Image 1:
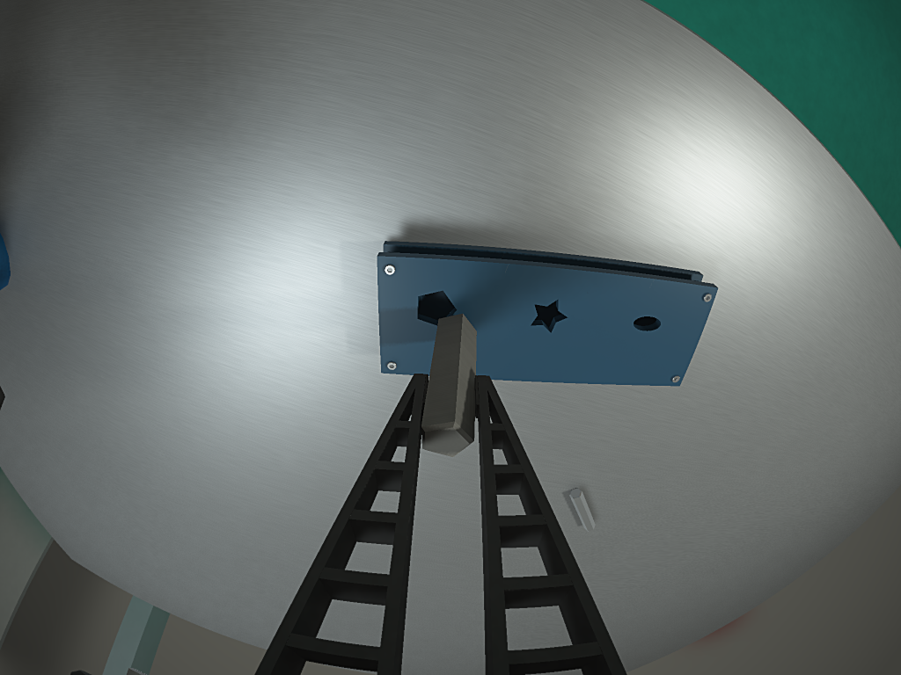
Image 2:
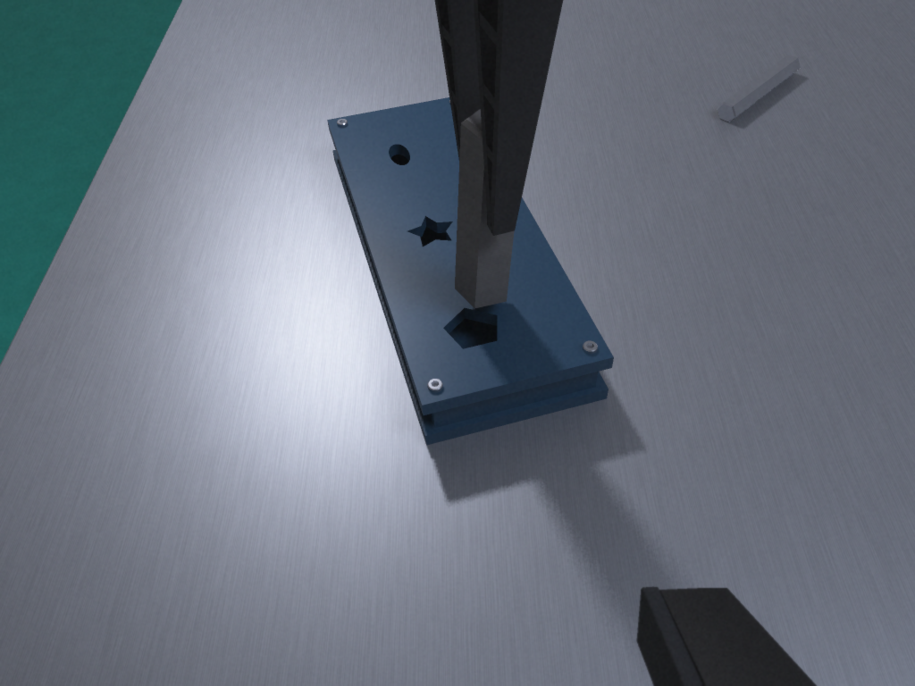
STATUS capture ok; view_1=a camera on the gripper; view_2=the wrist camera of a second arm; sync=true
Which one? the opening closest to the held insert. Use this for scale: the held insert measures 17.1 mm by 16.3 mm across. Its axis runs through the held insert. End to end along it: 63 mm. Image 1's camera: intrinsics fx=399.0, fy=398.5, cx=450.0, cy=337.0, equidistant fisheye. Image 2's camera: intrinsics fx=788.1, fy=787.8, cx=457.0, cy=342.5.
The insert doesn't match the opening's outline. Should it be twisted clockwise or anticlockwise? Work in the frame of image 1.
clockwise
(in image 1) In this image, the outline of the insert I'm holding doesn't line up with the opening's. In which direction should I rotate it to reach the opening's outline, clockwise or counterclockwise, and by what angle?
Clockwise, 2.2°.
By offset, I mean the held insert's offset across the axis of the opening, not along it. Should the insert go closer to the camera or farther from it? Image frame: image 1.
Closer
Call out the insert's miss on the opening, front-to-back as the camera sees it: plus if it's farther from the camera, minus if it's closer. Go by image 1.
+6.2 mm
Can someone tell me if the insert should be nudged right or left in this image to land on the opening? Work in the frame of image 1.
It should be nudged left.
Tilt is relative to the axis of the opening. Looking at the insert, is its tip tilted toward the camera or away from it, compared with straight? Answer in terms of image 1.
toward
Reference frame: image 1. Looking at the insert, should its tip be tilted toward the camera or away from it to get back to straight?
away
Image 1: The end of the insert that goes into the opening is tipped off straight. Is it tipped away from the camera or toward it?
toward
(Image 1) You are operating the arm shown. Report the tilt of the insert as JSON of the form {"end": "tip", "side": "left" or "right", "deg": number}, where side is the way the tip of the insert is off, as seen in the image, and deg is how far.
{"end": "tip", "side": "right", "deg": 2.3}
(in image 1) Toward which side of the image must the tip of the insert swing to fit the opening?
Left
